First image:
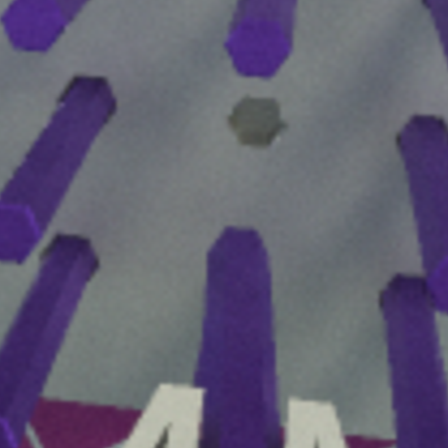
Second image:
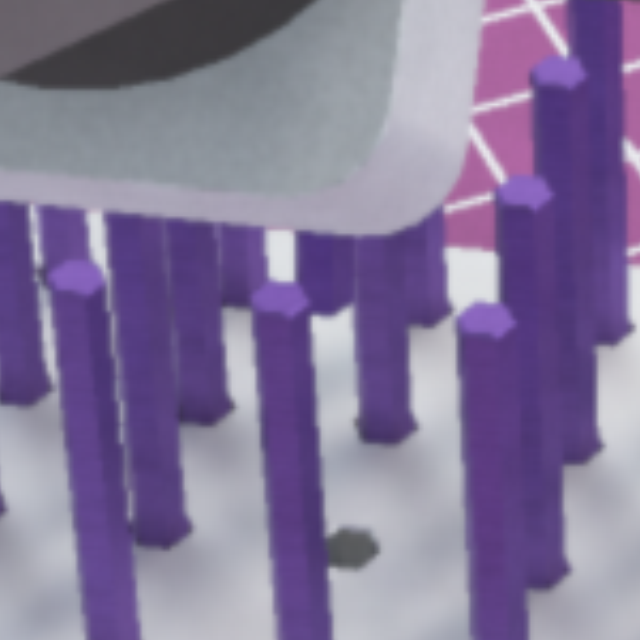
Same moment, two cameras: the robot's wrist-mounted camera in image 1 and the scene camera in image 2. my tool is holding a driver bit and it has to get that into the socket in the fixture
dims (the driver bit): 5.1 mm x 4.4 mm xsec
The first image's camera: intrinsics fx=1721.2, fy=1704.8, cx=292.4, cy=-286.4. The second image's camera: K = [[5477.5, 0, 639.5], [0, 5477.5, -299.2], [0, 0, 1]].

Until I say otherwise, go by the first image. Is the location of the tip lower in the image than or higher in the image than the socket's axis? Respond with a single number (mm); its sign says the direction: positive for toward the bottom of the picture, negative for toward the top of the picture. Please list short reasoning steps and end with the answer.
Tip at [238, 253], socket at [256, 123]
Gap along the axis ≈ 31.3 mm
Pushed straight in, it lands at [254, 154]
Its miss has a component of 31.6 px toward the bottom of the picture
Scale that way ≈ 9.87 px/mm
Offset = 31.6 / 9.87 = 3.2 mm
Answer: 3.2
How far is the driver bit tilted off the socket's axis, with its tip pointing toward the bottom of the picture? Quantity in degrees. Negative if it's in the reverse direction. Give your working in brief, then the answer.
Tip at [238, 253]
30 mm back along its center line: [238, 388]
If it were straight, that would be at [215, 400]
The difference has a component of 12.6 px toward the top of the picture
At about 15.3 px/mm, that's 12.6 / 15.3 = 0.8 mm
Its tail end leans asin(0.8 / 30) = 2° that way, so its tip points toward the bottom of the picture
Answer: 2
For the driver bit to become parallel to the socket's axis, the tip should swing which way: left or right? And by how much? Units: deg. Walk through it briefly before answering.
Tip at [238, 253]
30 mm back along its center line: [238, 388]
If it were straight, that would be at [215, 400]
The difference has a component of 23.4 px right
At about 15.45 px/mm, that's 23.4 / 15.45 = 1.5 mm
Its tail end leans asin(1.5 / 30) = 3° that way, so its tip points left
Answer: 3 degrees right
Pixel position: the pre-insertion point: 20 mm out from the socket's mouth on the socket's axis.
[247, 177]
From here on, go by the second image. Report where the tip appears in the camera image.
[323, 302]
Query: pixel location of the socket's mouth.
[347, 547]
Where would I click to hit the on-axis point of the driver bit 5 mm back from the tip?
[323, 256]
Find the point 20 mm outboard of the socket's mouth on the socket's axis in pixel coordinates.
[336, 377]
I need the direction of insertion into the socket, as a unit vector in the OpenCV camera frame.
[0.02, 0.82, 0.57]
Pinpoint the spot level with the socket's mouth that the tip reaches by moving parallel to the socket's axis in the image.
[341, 572]
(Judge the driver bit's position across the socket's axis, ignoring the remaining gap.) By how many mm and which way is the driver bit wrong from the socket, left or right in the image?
0.7 mm left
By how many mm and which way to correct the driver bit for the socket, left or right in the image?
0.7 mm right
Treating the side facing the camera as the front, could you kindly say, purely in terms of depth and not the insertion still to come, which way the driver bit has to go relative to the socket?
Toward the back
